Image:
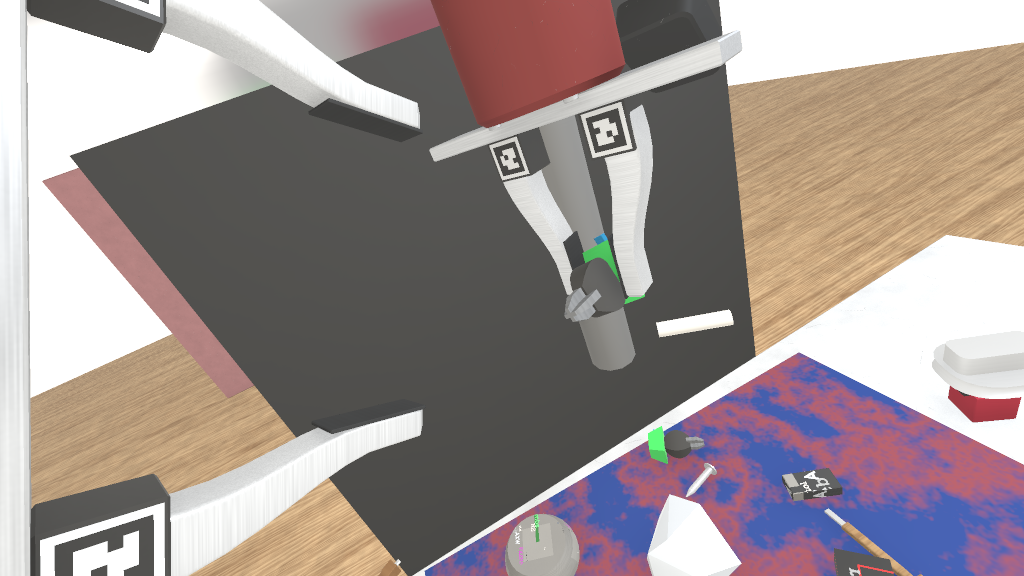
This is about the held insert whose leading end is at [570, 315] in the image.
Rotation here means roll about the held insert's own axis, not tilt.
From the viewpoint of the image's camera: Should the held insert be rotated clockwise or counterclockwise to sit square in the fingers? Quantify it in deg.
Clockwise, 21 deg
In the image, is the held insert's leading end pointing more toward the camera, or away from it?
Toward
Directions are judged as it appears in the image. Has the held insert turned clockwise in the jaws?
No
